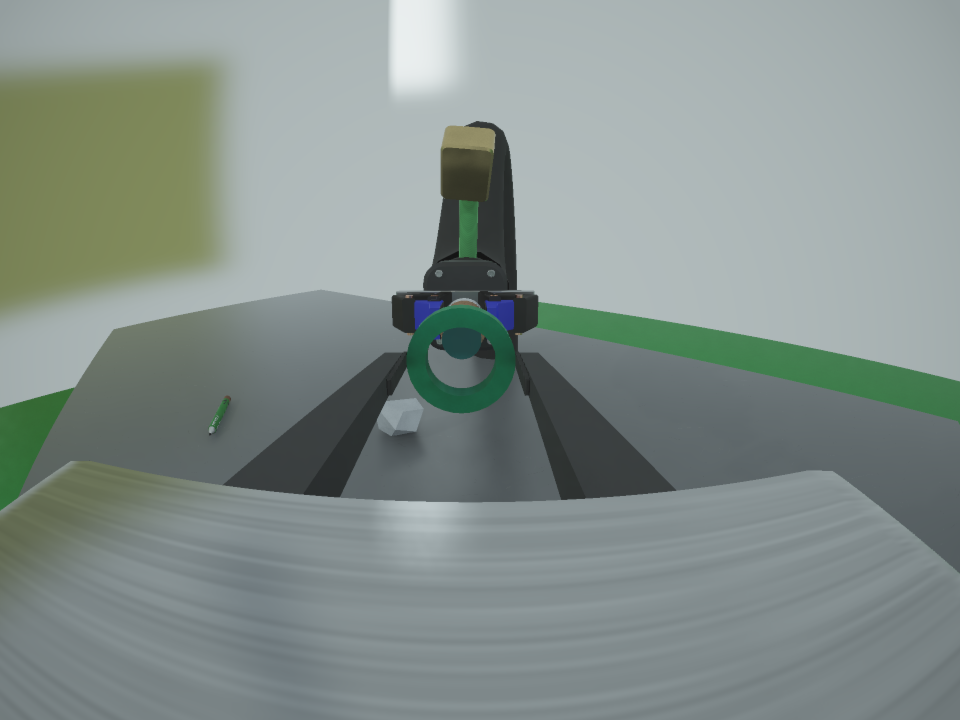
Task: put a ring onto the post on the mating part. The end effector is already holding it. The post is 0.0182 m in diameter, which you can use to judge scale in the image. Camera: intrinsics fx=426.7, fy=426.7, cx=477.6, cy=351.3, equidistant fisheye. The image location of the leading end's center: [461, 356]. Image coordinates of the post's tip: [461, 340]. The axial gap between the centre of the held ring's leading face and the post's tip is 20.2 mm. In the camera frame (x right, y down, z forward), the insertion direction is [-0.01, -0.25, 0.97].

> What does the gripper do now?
It's lined up and straight, so guide it straight on.
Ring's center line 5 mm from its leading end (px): [461, 359]
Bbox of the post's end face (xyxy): [441, 320, 481, 359]
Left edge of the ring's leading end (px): [410, 356]
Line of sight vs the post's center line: 13°
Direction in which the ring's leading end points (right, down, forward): [-0.01, -0.24, 0.97]
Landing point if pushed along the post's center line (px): [462, 344]
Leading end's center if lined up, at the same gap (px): [460, 351]
